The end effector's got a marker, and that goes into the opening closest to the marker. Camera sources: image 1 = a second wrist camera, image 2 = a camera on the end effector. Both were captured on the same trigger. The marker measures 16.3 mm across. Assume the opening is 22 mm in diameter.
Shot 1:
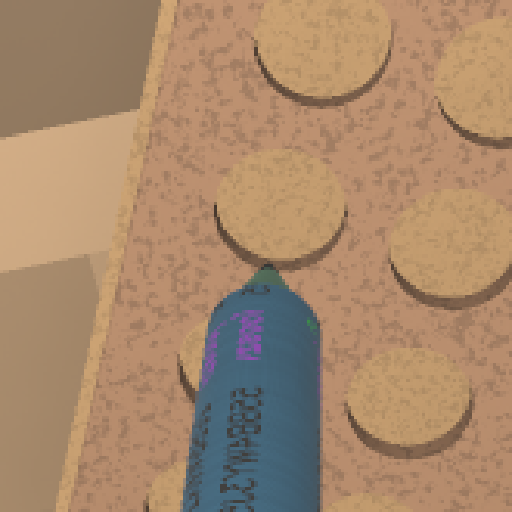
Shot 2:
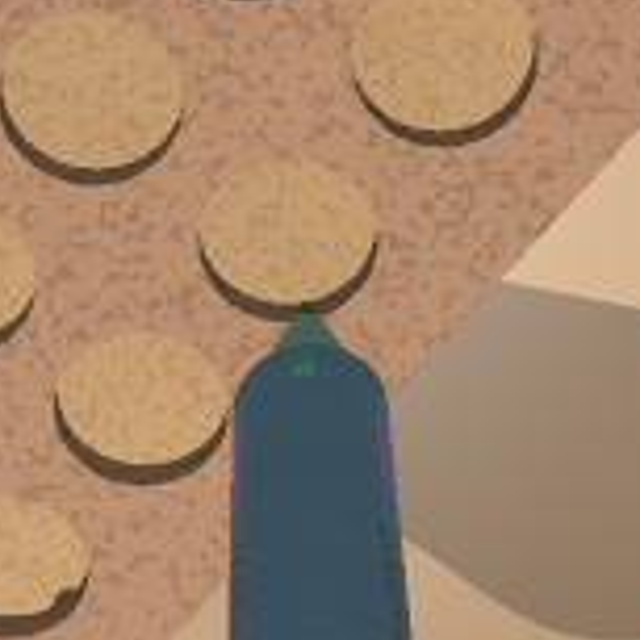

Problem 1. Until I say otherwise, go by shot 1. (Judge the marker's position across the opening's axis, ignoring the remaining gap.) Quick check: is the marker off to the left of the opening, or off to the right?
It's off to the left.
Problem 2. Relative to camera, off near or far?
Far
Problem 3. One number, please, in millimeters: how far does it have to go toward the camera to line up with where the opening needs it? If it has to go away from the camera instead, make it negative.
+1.6 mm
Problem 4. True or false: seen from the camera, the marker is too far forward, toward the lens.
False
